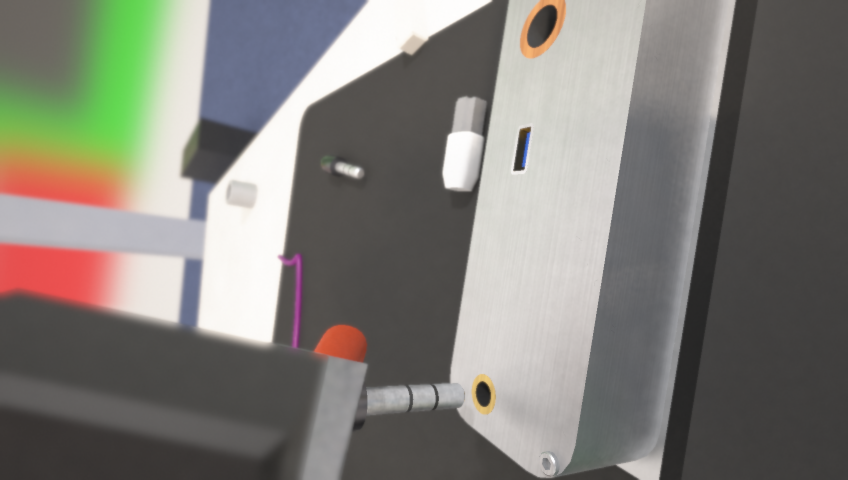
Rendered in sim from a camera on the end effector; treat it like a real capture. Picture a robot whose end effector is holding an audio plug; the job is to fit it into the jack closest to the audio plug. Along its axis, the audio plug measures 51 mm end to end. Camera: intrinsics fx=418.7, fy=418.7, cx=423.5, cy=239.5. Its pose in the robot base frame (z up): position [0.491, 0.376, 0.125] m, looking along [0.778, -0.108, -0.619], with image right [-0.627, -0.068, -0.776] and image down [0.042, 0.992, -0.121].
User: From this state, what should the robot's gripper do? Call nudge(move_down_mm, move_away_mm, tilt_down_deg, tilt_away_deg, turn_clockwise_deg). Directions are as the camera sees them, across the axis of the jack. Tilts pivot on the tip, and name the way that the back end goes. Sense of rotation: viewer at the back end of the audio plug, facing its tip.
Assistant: nudge(0.0, -0.1, 0, 0, 0)
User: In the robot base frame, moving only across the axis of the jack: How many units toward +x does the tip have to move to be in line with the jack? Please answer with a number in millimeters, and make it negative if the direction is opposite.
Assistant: -0.1
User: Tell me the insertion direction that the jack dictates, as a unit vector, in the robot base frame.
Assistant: [-0.15, 0.02, -0.99]
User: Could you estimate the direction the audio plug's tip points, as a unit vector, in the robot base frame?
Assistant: [-0.15, 0.02, -0.99]
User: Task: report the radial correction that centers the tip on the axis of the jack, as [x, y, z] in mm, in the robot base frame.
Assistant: [-0.1, 0.0, 0.0]
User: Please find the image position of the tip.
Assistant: x=460, y=395
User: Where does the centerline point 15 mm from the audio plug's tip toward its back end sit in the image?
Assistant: x=412, y=398
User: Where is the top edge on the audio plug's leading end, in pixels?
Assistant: x=459, y=386
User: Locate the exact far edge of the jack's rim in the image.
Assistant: x=475, y=394
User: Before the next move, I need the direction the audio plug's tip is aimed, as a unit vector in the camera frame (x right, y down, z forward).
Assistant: [0.86, 0.13, 0.49]
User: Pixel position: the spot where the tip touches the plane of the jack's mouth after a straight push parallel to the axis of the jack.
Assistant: x=483, y=393
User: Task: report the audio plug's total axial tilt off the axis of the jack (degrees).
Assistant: 0
